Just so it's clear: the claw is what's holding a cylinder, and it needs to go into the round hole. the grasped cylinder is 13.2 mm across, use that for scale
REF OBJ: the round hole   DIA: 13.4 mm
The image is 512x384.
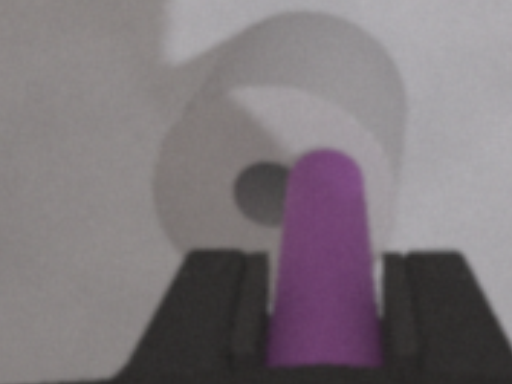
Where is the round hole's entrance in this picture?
(269, 194)
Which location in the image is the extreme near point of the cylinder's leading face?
(335, 152)
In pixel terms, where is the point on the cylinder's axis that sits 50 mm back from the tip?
(325, 341)
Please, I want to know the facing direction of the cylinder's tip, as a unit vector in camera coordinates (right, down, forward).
[-0.01, -0.25, 0.97]
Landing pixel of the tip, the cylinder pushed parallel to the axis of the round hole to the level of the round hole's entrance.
(327, 179)
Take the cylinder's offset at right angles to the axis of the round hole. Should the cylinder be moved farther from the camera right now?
Yes
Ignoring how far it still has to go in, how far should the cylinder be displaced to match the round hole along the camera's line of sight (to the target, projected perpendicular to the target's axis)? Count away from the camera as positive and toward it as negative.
+6.5 mm
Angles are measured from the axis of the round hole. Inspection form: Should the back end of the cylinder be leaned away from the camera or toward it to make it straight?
The back end should be leaned 10° away from the camera.
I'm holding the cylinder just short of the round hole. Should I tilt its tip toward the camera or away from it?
Toward the camera.
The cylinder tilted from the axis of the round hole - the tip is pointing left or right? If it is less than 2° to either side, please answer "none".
left
